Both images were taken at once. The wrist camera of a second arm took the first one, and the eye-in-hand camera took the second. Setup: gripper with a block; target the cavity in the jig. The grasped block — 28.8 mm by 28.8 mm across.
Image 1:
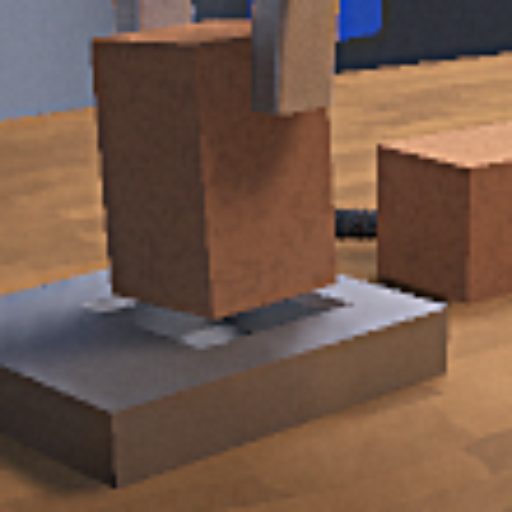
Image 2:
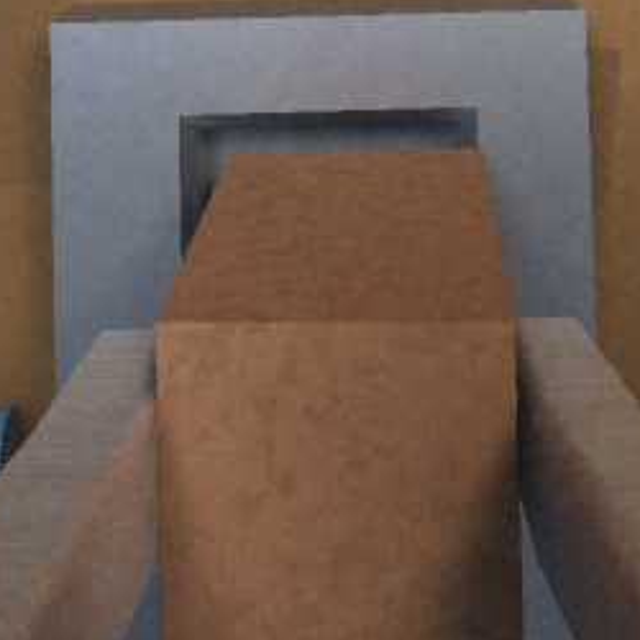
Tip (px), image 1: (224, 289)
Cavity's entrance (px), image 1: (214, 303)
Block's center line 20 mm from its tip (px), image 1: (216, 179)
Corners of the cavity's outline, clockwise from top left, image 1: (94, 304), (224, 269), (337, 303), (203, 343)
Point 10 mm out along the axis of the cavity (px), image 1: (213, 250)
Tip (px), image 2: (359, 277)
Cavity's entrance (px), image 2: (331, 263)
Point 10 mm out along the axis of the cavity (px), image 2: (332, 297)
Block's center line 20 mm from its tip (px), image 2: (351, 356)
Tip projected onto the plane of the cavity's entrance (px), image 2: (358, 265)
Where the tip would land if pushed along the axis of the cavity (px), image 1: (224, 307)
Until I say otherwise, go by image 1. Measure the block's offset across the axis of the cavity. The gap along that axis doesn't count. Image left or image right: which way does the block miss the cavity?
Image right
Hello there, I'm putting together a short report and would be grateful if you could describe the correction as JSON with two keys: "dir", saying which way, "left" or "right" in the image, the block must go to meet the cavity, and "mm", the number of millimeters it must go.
{"dir": "left", "mm": 1.7}
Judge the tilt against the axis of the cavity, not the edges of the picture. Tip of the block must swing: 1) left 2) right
1
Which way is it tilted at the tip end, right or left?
right
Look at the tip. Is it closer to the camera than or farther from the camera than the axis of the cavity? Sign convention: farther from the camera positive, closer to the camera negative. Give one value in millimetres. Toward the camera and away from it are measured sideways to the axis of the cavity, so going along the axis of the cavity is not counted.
-2.7
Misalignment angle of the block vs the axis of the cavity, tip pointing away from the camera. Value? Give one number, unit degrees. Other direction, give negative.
-2.7
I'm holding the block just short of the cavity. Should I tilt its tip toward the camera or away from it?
Away from the camera.
